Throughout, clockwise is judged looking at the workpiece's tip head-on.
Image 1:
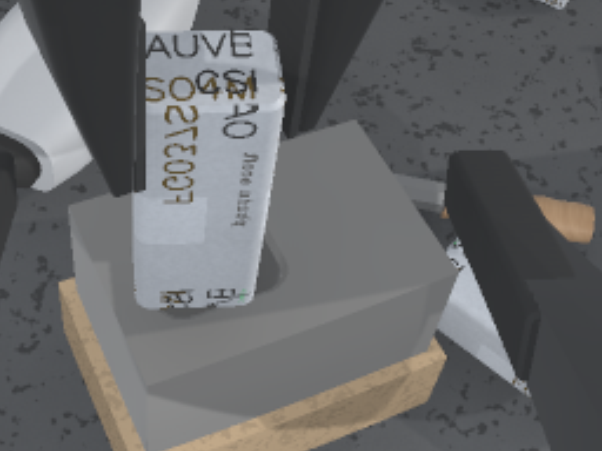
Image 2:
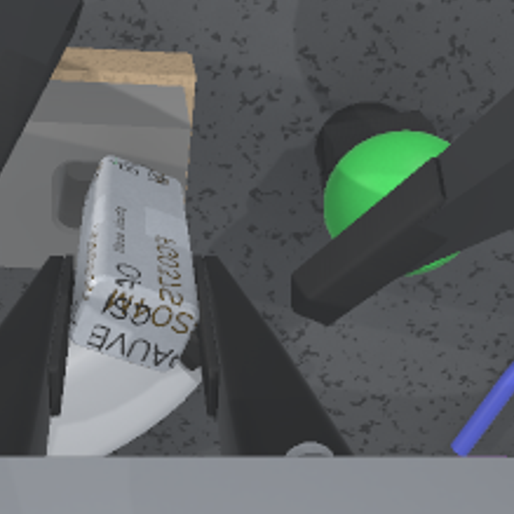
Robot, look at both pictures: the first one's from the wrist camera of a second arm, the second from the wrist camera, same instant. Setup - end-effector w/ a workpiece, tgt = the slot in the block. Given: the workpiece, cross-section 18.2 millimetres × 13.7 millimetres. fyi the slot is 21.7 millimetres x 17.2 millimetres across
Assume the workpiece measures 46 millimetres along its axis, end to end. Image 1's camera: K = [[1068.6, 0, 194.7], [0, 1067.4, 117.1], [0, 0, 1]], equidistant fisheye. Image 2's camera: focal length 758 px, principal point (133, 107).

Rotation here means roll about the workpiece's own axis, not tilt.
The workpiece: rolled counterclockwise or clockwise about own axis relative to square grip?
counterclockwise
